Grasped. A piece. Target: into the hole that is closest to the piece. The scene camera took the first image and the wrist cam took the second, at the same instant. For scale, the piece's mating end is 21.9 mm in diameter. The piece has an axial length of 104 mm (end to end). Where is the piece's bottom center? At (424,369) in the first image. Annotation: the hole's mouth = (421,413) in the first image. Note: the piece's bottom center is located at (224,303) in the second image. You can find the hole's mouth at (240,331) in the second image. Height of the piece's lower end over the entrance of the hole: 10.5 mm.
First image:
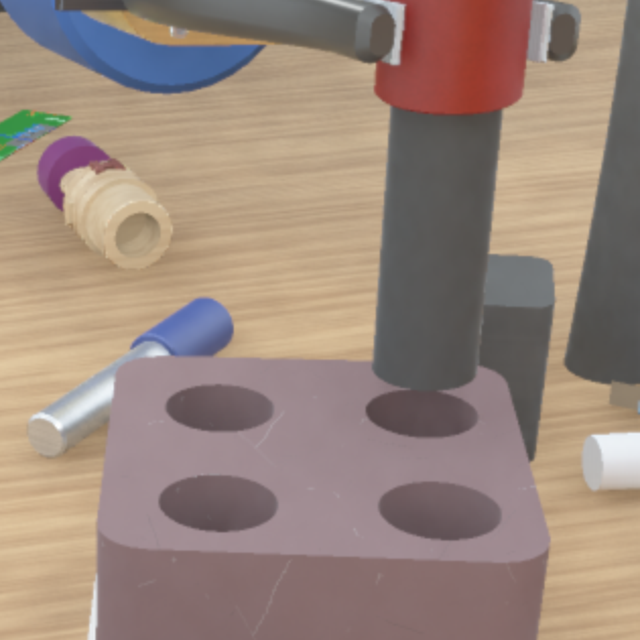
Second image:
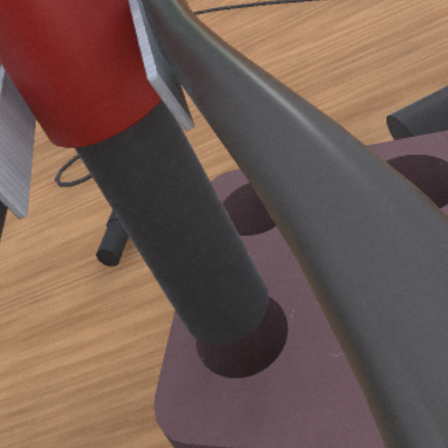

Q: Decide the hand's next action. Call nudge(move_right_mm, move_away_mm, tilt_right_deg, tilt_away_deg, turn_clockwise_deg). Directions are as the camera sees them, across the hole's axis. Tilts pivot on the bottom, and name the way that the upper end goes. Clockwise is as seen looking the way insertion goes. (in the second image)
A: nudge(-0.2, 0.3, 0, 0, 0)
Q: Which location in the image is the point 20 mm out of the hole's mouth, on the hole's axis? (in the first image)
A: (429,328)
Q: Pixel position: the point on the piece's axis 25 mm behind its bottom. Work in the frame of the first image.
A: (433,260)
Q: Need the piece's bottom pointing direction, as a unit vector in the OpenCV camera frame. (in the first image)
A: [0.05, 0.88, 0.48]
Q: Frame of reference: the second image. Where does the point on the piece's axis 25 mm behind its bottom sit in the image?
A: (181,228)
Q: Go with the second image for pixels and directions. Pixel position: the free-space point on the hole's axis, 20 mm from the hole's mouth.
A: (206,275)
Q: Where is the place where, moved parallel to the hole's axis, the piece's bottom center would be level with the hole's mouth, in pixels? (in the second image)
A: (241,332)
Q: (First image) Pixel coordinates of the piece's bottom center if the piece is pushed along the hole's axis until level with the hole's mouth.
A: (420,412)
